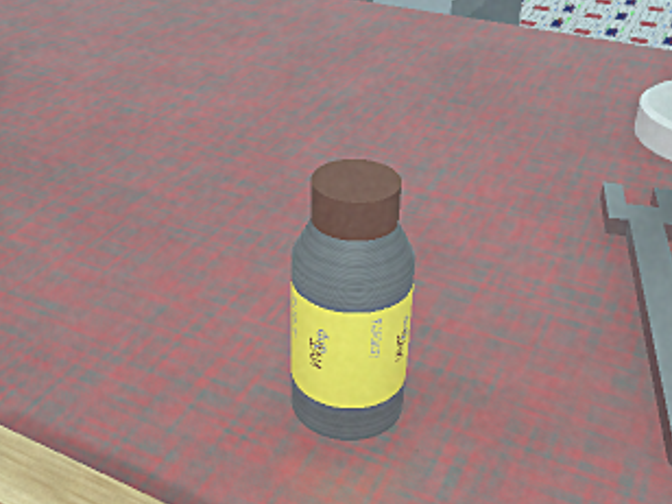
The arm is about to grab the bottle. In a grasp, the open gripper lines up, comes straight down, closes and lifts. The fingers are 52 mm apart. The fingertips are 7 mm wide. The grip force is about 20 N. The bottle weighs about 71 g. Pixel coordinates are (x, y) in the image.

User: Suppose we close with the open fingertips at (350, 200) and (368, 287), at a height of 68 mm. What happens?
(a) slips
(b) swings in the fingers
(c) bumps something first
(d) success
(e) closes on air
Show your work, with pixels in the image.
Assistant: Way in: clear.
The fingers overlap it by 23 mm from their tips.
Width at the pads: 35 mm
Once gripped, the pads press on it about 30° from head-on.
Weight: about 71 g
Center of mass: (350, 310), 2 mm horizontally from the middle of where it's gripped
The pads can hold that.
Answer: d
